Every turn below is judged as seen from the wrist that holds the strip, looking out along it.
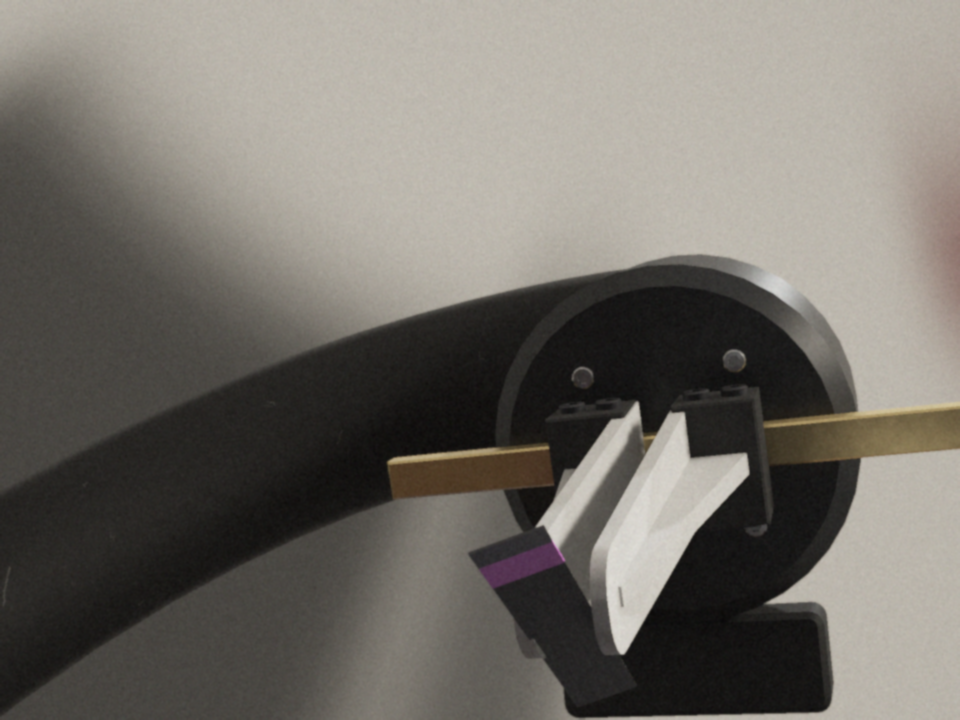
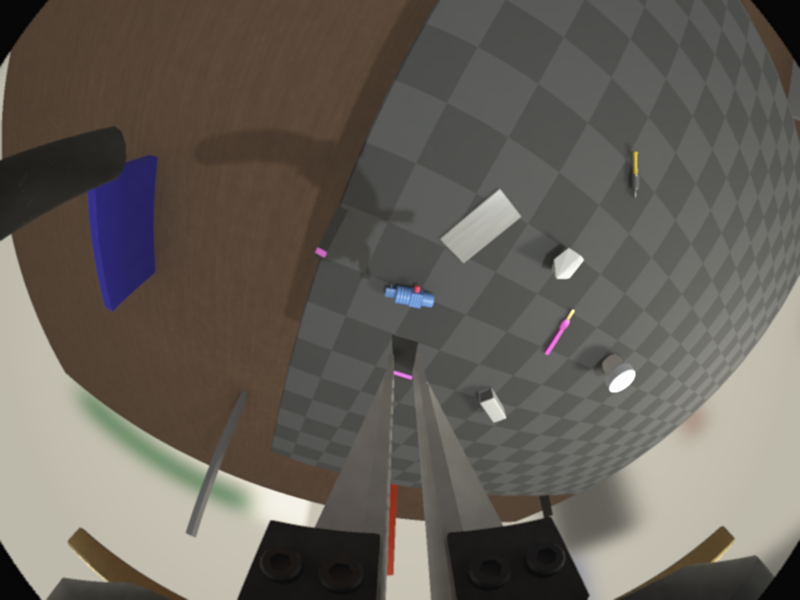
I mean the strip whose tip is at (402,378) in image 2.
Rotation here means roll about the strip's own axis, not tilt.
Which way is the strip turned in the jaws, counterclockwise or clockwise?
Clockwise

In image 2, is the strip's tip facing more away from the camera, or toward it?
Away

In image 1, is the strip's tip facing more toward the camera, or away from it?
Toward

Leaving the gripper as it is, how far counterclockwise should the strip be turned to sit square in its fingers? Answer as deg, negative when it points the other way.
+17
